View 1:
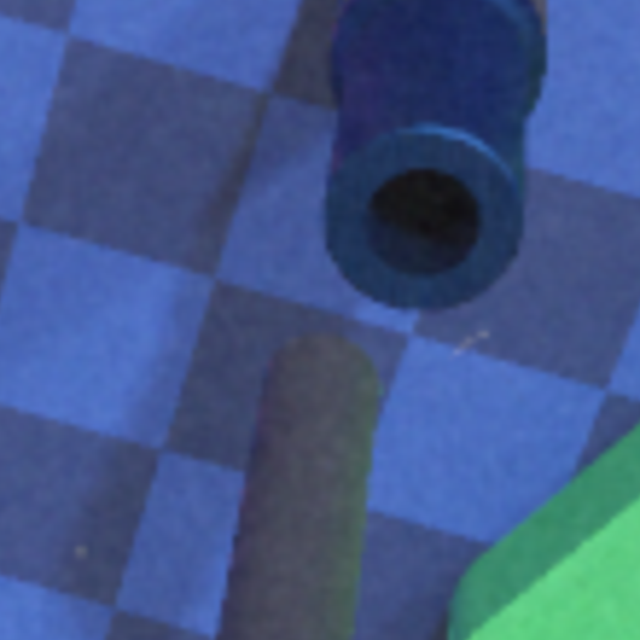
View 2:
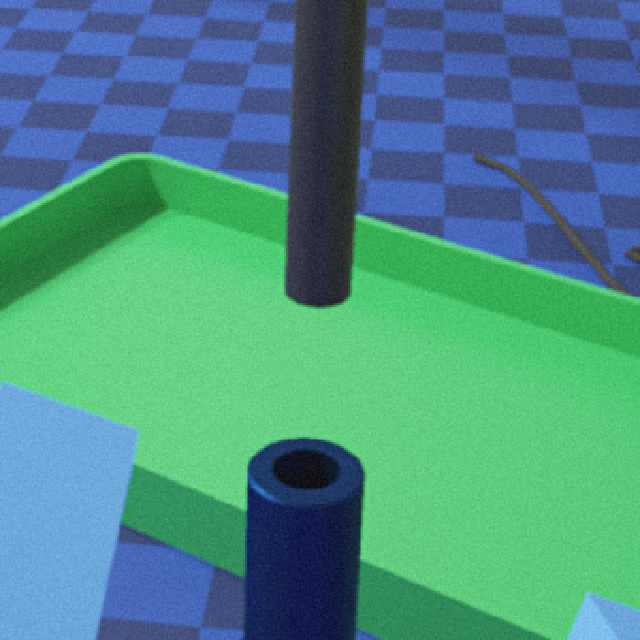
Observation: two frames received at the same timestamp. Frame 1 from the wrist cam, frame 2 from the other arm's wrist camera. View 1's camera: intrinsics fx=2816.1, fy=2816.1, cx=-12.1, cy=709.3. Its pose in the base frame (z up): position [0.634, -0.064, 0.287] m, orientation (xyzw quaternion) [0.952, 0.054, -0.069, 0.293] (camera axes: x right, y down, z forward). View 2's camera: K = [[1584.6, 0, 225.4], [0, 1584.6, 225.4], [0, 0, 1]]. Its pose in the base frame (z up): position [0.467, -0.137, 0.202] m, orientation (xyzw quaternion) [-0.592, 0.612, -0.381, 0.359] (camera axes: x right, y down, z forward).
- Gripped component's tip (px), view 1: (321, 386)
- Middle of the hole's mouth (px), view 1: (422, 223)
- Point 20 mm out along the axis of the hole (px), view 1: (412, 334)
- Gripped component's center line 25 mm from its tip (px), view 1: (294, 568)
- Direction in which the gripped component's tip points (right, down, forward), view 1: [0.16, -0.55, 0.82]
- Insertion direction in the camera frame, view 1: [0.16, -0.55, 0.82]
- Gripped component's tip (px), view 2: (317, 291)
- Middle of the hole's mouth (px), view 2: (306, 469)
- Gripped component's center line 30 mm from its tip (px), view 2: (328, 58)
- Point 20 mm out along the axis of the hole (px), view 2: (311, 340)
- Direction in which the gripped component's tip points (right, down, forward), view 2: [-0.02, 0.89, 0.45]
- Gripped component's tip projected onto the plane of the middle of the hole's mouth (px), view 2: (308, 496)
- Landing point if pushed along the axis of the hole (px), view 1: (346, 211)
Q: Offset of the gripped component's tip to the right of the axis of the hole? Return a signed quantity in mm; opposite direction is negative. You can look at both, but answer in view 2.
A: +0.5
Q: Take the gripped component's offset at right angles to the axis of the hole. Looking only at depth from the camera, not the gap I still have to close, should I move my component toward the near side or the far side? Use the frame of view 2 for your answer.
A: Toward the far side.
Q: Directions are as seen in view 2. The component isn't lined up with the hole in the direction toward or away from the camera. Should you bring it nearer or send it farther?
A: Farther
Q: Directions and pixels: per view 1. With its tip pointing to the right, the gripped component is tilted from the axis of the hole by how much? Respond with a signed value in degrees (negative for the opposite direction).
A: 0
